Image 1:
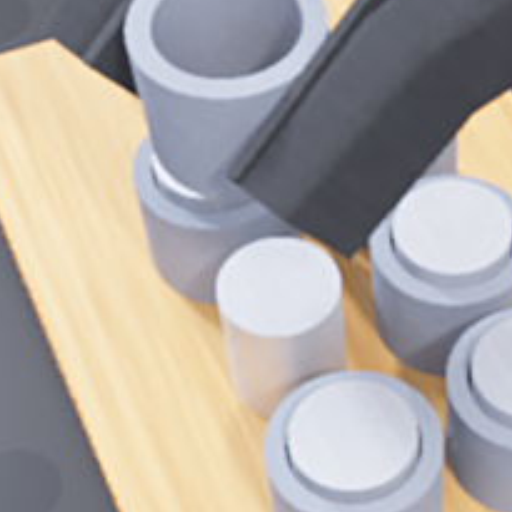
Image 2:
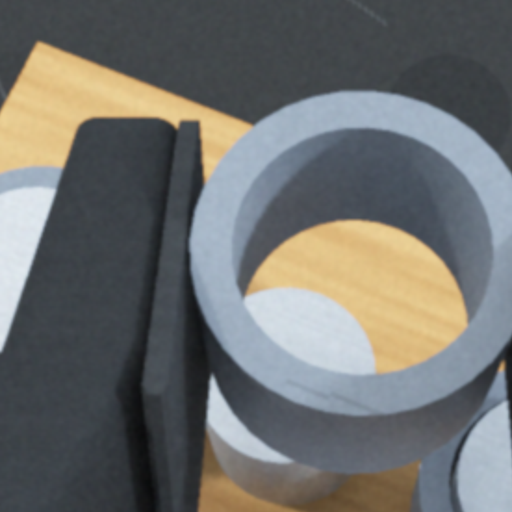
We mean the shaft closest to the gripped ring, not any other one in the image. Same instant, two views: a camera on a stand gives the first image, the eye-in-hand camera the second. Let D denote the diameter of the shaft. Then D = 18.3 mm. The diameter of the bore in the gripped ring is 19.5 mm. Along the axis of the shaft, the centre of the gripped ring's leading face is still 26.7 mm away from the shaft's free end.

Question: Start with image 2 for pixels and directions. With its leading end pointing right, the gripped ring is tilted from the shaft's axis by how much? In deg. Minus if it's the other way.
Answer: -0.8
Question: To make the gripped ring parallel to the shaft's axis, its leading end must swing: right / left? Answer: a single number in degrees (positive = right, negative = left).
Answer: 0.8
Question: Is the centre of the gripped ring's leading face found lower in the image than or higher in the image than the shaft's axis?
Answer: lower
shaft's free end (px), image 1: (278, 286)
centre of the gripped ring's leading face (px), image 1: (245, 131)
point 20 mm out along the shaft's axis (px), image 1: (267, 199)
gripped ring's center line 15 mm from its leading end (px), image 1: (232, 53)
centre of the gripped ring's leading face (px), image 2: (354, 327)
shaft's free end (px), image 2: (285, 373)
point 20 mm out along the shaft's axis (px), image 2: (280, 317)
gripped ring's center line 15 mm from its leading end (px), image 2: (360, 270)
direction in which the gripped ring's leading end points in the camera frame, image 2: [-0.03, 0.34, 0.94]
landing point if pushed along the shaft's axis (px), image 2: (349, 401)
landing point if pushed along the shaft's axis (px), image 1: (262, 251)
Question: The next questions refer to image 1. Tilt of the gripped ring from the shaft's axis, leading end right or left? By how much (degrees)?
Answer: right, 1.0 degrees
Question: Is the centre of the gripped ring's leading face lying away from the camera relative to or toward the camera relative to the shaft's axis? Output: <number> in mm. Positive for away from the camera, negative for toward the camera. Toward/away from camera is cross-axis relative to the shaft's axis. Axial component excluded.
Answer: 7
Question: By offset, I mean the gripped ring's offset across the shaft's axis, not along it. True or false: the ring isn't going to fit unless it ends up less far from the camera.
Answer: True
